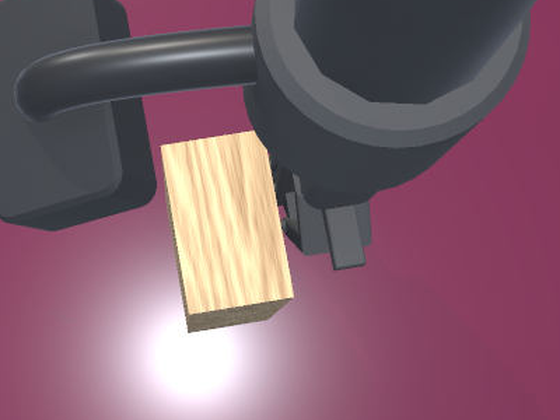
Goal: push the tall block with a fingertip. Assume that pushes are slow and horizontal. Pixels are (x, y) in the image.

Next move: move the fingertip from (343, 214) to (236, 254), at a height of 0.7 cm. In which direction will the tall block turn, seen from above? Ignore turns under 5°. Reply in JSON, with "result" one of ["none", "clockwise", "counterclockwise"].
{"result": "none"}
